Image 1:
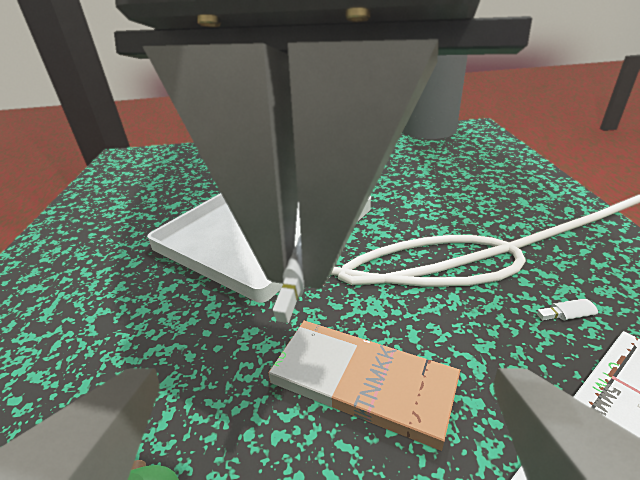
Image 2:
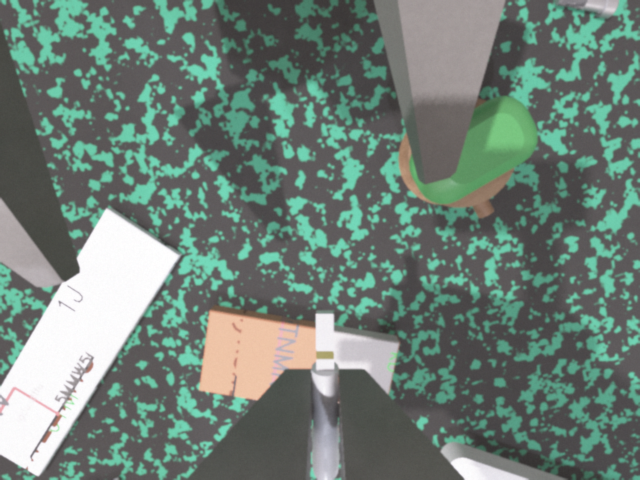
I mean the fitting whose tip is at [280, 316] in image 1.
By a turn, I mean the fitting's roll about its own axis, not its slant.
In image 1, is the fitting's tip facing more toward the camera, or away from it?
Toward
